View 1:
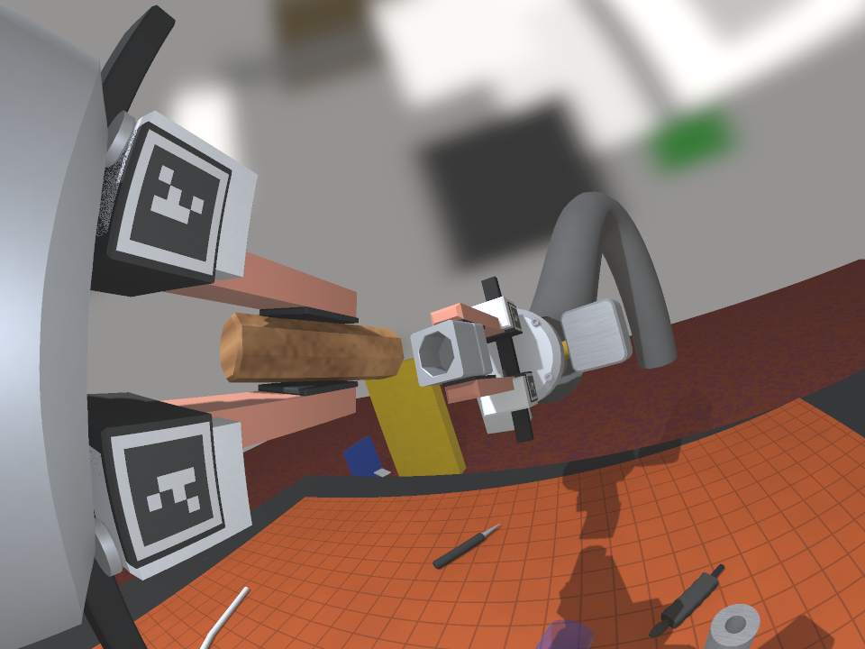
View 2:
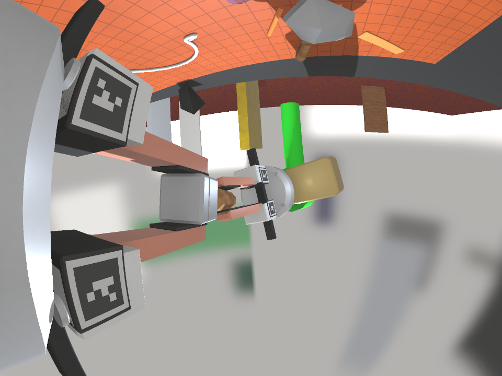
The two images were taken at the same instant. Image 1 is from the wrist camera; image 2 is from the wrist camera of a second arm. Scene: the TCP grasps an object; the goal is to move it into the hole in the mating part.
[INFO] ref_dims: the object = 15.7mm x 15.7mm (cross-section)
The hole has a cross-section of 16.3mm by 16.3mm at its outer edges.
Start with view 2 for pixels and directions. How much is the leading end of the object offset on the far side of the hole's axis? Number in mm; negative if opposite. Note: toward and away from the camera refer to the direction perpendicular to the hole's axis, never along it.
0
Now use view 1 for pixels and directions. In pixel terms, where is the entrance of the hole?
(435, 354)
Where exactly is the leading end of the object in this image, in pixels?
(387, 353)
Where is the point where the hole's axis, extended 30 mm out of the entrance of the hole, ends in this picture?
(377, 353)
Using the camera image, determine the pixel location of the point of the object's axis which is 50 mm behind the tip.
(241, 348)
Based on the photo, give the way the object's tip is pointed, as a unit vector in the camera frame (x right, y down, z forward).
[0.62, 0.08, 0.78]
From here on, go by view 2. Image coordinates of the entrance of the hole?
(198, 198)
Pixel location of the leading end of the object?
(211, 199)
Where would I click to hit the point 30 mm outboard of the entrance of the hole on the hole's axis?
(213, 199)
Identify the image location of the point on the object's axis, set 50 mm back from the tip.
(226, 200)
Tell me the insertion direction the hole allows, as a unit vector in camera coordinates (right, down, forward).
[-0.09, -0.06, -0.99]
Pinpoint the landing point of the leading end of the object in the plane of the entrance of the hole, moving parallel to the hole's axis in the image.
(198, 198)
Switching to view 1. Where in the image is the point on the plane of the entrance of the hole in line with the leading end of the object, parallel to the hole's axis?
(435, 354)
